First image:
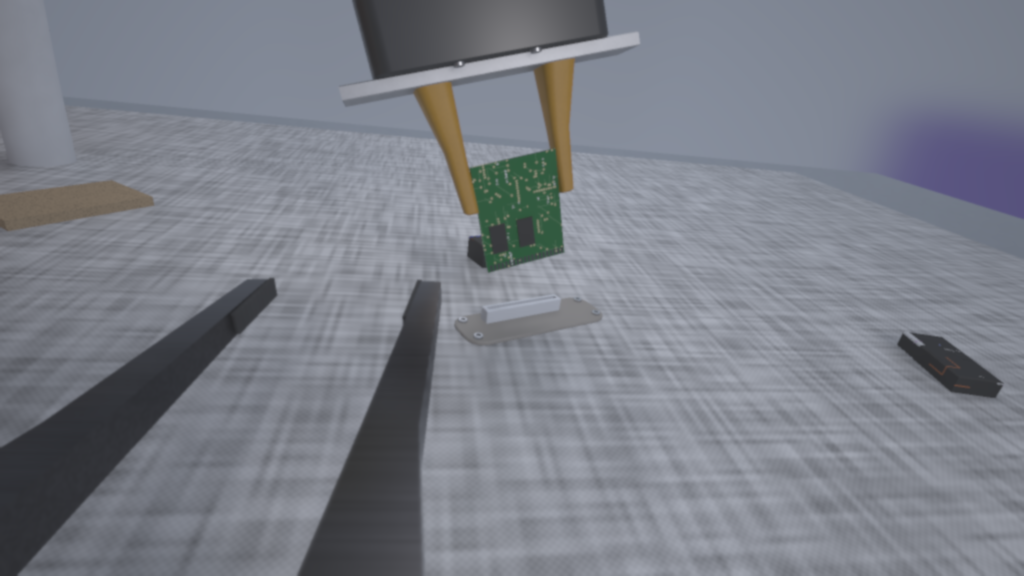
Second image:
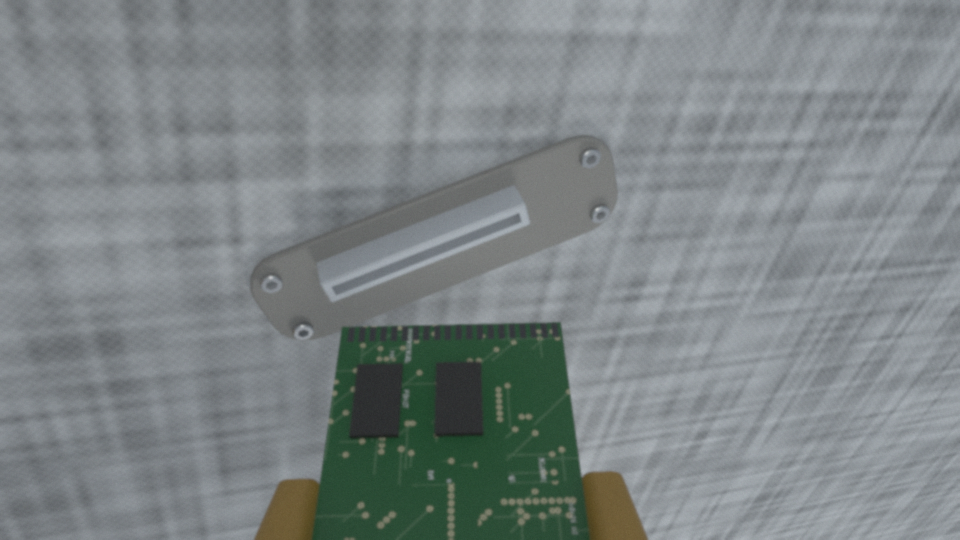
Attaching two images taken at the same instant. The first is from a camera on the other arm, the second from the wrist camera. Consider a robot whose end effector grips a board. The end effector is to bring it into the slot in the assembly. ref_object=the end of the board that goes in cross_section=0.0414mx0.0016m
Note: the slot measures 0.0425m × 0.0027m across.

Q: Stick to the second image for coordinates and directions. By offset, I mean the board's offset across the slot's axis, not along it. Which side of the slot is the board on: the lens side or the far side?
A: the lens side
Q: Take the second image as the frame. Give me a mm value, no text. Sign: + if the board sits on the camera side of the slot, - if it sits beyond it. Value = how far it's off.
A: 1
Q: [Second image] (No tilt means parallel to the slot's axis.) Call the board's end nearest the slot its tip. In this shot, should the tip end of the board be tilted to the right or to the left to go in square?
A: It should be tilted to the left.
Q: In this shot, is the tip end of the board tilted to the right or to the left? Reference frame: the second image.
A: It's tilted to the right.
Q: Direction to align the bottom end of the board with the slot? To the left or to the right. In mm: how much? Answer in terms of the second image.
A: 0 mm
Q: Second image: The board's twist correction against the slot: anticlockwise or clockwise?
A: The twist correction is anticlockwise.
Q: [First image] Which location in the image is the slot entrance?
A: (522, 302)
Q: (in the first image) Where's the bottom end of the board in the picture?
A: (526, 262)
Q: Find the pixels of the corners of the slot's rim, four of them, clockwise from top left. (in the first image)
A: (486, 307), (553, 295), (556, 297), (489, 309)
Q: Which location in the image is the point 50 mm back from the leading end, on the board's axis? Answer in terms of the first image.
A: (514, 168)
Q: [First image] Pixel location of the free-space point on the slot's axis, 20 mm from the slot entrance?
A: (527, 267)
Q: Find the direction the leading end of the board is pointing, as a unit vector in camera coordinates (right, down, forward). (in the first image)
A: [0.13, 0.85, 0.52]
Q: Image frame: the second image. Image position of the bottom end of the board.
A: (451, 326)
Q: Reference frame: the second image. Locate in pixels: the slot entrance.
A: (427, 254)
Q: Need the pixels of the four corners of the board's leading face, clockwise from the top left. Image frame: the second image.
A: (342, 325), (559, 321), (559, 326), (343, 331)
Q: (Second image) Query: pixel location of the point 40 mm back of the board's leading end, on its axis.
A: (451, 525)
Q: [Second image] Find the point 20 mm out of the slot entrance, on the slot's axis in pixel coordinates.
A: (451, 319)
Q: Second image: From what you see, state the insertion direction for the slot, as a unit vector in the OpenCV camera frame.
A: [-0.28, -0.65, 0.71]
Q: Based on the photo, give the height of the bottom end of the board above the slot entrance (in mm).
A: 23 mm
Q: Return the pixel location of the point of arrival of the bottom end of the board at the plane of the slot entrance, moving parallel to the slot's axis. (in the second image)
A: (424, 251)
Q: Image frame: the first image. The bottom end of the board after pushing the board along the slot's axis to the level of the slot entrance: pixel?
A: (521, 301)
